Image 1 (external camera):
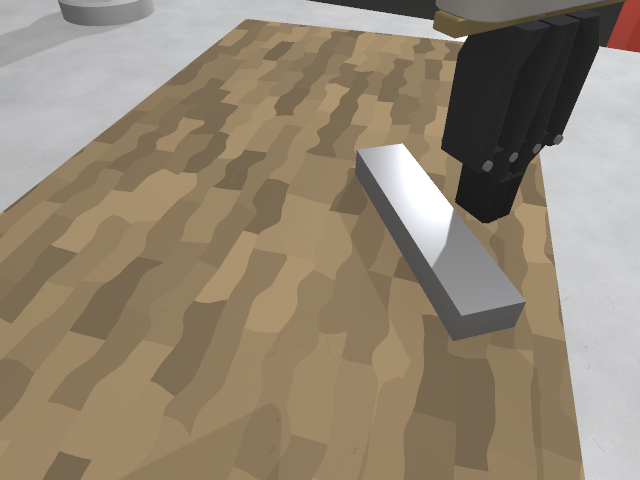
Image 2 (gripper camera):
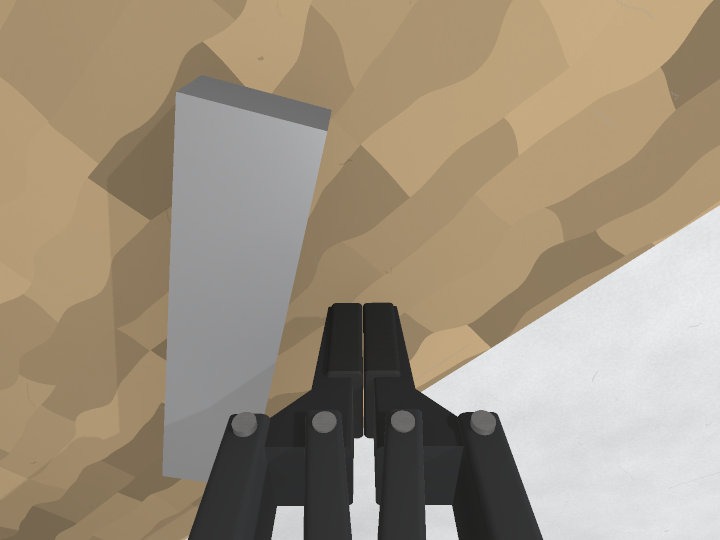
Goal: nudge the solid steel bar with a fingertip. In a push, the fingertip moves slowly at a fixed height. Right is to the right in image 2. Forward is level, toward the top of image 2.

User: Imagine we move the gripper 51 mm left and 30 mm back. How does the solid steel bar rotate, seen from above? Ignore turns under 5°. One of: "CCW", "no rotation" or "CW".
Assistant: CW

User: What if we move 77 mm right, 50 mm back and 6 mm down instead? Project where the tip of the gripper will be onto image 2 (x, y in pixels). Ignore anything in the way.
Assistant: (583, 431)
